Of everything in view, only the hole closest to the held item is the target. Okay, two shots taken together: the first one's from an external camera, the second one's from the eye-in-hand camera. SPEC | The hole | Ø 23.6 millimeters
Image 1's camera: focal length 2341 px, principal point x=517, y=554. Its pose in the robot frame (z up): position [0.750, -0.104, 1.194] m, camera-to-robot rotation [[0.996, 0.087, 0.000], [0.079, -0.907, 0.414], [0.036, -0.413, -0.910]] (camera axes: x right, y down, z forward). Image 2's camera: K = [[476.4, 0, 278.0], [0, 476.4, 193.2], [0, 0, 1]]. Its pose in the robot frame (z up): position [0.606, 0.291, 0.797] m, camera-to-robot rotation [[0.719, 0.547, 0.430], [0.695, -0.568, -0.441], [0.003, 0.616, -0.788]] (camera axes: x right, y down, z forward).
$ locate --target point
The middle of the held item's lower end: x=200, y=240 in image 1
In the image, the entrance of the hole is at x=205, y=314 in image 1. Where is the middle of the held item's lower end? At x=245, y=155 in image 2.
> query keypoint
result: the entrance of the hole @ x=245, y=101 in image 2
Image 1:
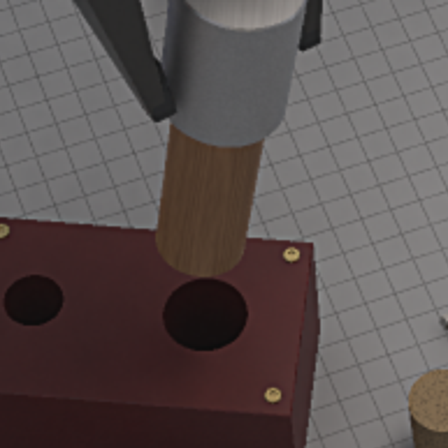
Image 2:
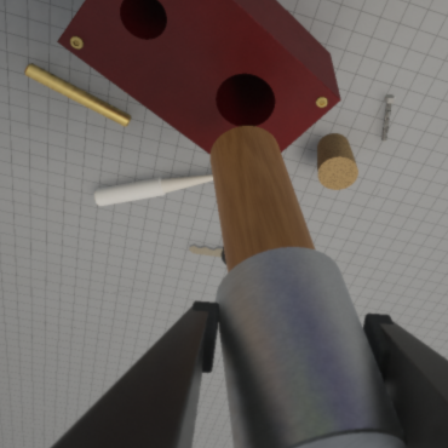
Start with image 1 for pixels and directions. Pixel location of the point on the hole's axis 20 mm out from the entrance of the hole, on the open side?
x=199, y=277
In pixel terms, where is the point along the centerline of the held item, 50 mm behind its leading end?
x=219, y=118
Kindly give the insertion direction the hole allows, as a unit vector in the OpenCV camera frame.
[-0.04, 0.41, 0.91]
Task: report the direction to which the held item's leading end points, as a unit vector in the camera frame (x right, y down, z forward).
[-0.21, 0.49, 0.85]
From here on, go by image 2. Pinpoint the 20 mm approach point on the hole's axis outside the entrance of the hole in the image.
x=242, y=126
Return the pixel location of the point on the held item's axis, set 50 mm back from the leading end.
x=273, y=267
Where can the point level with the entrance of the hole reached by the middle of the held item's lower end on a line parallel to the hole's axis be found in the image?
x=250, y=103
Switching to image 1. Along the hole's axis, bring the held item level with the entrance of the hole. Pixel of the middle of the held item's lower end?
x=212, y=313
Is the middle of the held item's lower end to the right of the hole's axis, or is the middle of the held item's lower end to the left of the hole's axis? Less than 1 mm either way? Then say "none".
Right
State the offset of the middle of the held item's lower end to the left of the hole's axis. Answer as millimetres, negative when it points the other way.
-1.9
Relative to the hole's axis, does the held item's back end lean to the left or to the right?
Right
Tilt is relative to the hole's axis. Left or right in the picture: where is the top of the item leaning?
Right
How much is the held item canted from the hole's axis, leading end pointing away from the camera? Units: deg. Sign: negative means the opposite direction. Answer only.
-4
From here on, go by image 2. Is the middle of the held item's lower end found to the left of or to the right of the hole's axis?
Right
